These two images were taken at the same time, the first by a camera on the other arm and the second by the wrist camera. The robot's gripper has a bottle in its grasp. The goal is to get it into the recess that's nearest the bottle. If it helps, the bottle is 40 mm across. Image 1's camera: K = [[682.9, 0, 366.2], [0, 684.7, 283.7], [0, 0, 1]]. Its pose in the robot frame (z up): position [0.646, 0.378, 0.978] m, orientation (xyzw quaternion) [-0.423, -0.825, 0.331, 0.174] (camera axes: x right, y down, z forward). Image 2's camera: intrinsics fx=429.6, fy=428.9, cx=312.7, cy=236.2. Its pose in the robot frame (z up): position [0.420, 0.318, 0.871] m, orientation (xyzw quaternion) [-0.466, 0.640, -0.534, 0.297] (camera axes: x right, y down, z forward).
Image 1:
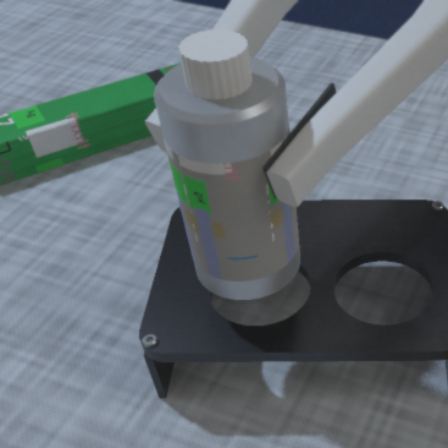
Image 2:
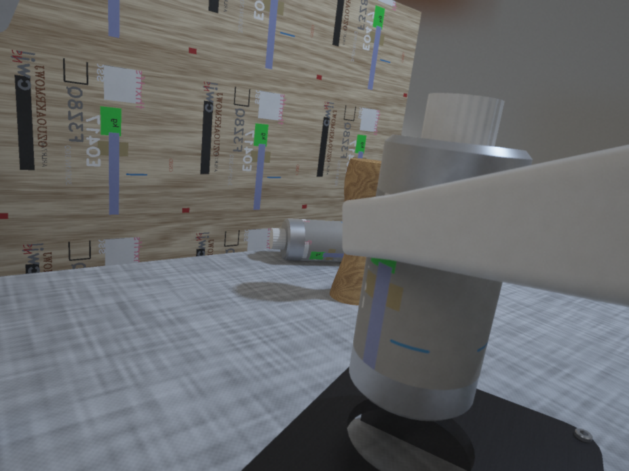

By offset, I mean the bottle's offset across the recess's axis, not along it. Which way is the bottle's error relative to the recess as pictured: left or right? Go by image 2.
Left

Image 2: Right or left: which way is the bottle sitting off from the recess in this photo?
left

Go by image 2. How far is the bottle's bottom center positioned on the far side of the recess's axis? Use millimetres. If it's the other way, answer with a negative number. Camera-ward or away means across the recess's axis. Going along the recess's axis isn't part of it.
3.0

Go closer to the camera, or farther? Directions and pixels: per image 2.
Closer.
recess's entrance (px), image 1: (260, 287)
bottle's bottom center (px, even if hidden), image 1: (249, 265)
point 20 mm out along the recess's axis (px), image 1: (255, 251)
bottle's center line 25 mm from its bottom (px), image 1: (241, 216)
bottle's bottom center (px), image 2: (408, 383)
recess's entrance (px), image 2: (409, 434)
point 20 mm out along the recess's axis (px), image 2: (420, 381)
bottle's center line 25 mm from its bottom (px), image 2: (422, 314)
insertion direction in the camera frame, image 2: [-0.12, 0.96, 0.25]
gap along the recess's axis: 16.3 mm
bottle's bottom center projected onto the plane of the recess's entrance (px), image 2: (400, 425)
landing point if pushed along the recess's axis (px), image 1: (253, 294)

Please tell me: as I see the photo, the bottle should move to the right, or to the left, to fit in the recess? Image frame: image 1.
To the right

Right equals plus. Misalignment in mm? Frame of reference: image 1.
-3.0 mm
